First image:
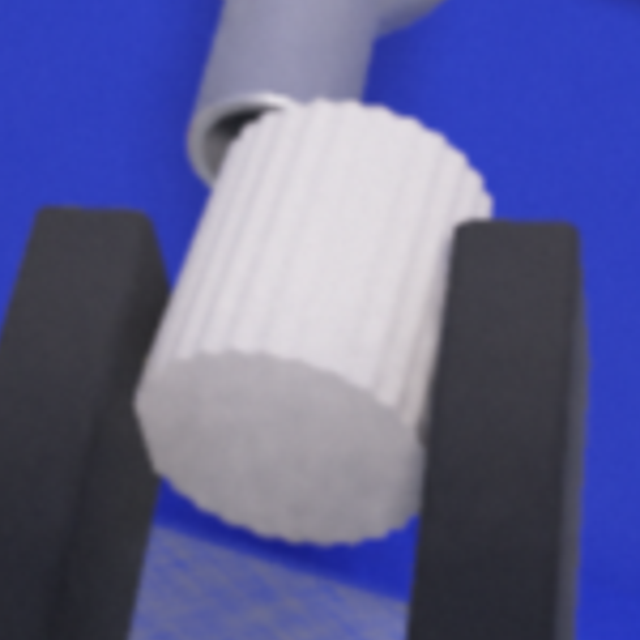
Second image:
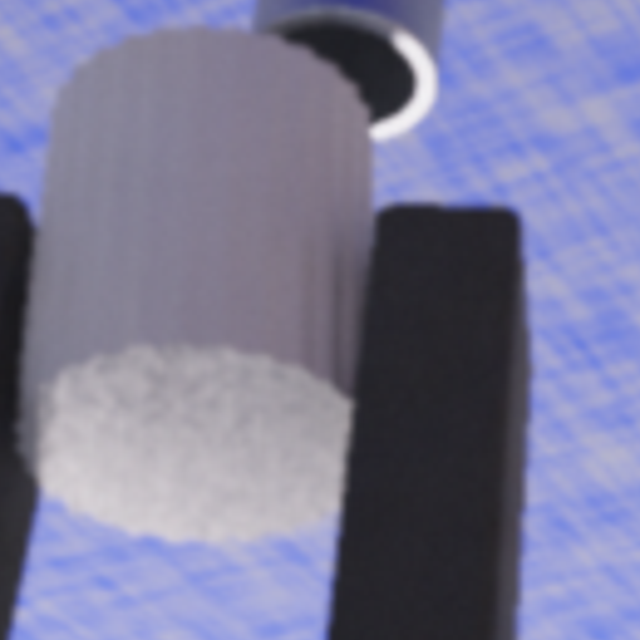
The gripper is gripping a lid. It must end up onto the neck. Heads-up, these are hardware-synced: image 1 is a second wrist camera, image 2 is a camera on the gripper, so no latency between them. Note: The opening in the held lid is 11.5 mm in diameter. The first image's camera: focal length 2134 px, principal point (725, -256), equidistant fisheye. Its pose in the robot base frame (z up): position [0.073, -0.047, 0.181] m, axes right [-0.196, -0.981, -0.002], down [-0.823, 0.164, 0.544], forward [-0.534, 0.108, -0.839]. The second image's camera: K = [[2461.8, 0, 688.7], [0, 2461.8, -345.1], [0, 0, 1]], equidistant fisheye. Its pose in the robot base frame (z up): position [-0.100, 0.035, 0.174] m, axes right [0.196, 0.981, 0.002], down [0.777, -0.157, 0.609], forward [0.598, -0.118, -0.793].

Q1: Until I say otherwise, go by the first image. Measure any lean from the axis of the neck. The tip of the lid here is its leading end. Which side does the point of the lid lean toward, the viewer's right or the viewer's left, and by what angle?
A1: The viewer's right, 5°
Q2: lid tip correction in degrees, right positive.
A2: -5
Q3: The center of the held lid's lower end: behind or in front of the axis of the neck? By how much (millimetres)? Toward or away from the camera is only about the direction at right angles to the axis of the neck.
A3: 1.9 mm in front
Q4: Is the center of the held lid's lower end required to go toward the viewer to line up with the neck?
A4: no
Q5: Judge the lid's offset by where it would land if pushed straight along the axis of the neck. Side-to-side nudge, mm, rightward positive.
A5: -6.1 mm
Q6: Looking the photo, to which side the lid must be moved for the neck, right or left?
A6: Left
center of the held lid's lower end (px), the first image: (357, 204)
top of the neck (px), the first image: (266, 157)
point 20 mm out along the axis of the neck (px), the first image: (209, 405)
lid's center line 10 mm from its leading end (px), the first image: (319, 325)
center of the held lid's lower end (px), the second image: (211, 135)
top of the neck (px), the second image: (340, 78)
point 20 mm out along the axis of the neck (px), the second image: (299, 390)
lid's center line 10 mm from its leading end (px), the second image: (203, 290)
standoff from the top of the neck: 4.0 mm
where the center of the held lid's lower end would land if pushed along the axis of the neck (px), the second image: (221, 78)
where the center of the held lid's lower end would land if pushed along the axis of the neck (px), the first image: (366, 158)
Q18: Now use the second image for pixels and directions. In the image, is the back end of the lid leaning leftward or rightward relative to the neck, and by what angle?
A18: Rightward, 5°
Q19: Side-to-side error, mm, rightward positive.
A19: -6.2 mm
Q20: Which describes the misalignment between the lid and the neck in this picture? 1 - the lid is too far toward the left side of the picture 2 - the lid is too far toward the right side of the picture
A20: 1
